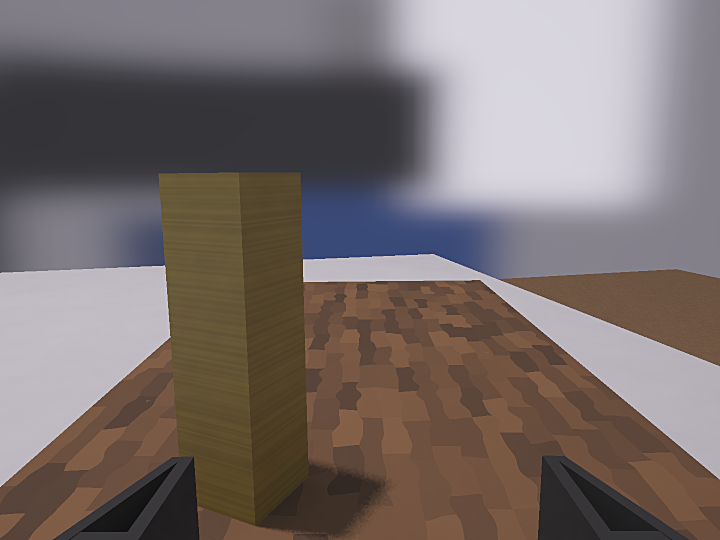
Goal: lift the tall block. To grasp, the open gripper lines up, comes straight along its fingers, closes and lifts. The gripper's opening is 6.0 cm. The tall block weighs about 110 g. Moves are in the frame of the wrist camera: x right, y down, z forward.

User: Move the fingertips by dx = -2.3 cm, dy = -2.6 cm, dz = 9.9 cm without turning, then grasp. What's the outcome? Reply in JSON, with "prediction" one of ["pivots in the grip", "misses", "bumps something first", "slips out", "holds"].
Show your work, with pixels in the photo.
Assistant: Open fingertips: (216, 309) and (383, 309)
Their height above the table: 6.7 cm
Way in: a finger hits the tall block at (201, 350).
Answer: {"prediction": "bumps something first"}
